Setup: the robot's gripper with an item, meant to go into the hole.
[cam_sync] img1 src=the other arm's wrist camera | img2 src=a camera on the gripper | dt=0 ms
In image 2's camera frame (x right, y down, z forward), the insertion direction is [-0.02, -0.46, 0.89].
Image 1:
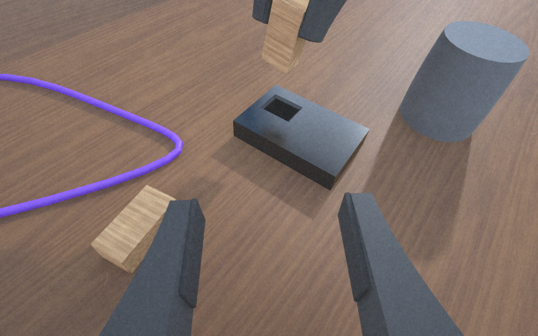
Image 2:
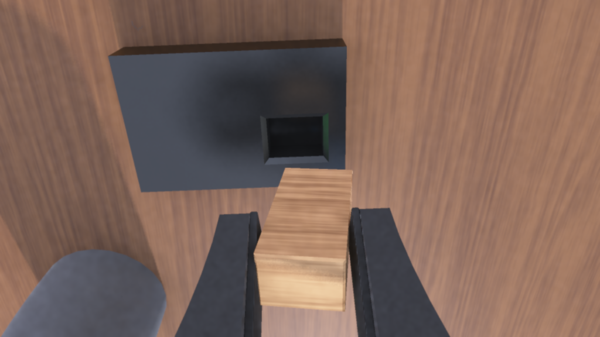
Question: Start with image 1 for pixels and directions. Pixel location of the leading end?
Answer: (279, 61)
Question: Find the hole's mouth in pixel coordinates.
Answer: (281, 107)
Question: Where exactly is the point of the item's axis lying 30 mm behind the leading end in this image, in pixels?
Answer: (293, 10)
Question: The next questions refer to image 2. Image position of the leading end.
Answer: (319, 190)
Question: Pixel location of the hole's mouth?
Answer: (295, 139)
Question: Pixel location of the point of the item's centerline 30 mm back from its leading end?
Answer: (303, 265)
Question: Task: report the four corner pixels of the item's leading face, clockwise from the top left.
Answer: (287, 168), (350, 170), (349, 210), (289, 208)
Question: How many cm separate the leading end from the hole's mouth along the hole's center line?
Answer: 2.8 cm
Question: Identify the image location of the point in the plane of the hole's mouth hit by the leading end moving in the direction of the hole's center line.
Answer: (314, 145)
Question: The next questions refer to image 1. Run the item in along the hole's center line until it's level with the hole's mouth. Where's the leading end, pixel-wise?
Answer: (275, 101)
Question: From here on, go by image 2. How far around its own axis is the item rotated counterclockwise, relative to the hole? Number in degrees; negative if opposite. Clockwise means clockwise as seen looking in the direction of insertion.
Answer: 0
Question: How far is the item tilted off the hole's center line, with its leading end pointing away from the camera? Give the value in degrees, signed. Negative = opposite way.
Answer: 0
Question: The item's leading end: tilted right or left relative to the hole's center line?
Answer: Right
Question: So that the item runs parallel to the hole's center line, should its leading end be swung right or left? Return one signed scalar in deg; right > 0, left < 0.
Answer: -9
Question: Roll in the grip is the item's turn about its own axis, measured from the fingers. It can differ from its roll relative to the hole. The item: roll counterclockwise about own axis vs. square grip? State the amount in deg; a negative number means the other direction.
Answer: 0
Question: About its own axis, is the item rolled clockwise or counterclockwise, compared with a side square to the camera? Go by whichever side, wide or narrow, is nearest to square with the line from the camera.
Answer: Counterclockwise
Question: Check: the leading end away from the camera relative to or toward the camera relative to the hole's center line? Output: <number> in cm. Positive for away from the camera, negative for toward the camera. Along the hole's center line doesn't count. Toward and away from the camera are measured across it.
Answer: 0.2
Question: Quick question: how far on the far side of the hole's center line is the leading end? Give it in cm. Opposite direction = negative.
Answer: 0.2
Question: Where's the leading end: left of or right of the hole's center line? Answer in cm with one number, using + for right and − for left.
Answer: 0.6
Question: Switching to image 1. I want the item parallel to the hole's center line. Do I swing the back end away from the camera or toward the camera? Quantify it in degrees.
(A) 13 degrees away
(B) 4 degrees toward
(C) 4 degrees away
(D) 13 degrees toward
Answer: C
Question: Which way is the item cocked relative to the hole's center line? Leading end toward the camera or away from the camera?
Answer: Away
